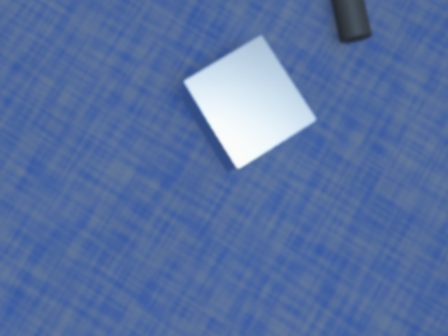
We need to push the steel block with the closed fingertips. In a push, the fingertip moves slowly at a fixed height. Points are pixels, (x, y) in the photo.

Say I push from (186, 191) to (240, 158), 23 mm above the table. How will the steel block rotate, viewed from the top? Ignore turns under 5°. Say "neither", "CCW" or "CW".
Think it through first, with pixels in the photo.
In the photo, it goes mostly right.
The center of mass is at (243, 108).
The push's line passes below the center of mass.
Pushing right, below the center of mass, turns it counterclockwise.
Answer: CCW
